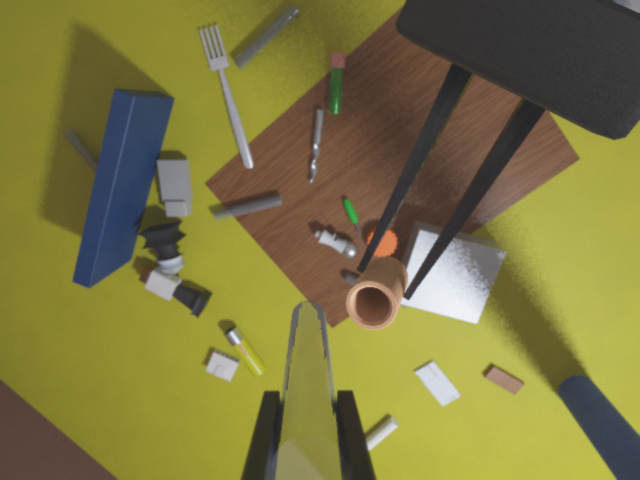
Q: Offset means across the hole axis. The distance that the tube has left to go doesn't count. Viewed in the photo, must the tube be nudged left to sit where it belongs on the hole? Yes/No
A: No
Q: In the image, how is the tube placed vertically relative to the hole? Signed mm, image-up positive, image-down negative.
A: +4 mm
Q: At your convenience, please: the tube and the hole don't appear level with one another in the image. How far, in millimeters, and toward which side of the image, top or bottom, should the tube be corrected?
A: Toward the bottom, 4 mm
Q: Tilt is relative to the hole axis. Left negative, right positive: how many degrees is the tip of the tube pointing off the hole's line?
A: -20°
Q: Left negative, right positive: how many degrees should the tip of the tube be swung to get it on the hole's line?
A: 20°
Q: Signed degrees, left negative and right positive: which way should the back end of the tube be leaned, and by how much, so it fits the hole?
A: -20°
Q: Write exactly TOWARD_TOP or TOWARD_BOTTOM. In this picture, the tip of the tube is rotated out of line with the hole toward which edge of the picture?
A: TOWARD_BOTTOM
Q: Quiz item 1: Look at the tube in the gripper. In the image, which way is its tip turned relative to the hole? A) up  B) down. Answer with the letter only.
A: B
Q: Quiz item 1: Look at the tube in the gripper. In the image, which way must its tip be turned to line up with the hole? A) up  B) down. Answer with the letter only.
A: A
